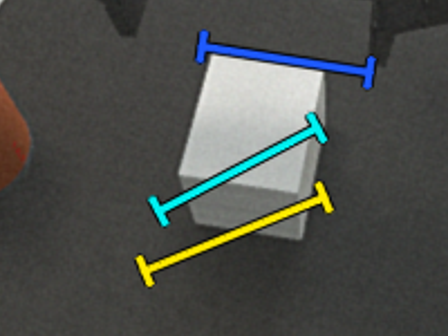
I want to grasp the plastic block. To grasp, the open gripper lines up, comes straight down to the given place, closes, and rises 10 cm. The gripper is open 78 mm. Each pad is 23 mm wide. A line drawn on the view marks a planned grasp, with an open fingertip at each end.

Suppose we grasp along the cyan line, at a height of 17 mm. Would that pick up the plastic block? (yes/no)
no
